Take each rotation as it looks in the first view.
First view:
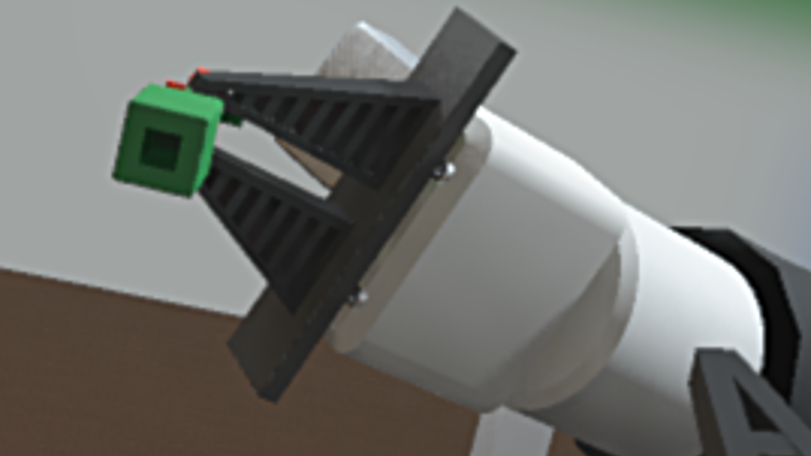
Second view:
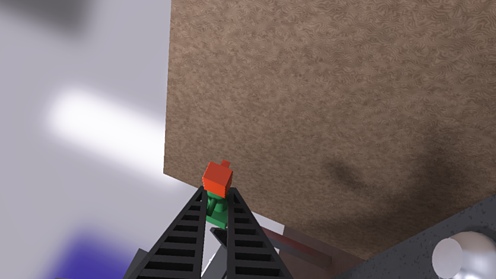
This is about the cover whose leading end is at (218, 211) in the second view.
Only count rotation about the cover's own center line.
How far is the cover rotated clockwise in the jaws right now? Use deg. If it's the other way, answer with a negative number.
-21
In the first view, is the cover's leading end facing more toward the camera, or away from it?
toward
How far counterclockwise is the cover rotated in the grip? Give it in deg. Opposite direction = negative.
21
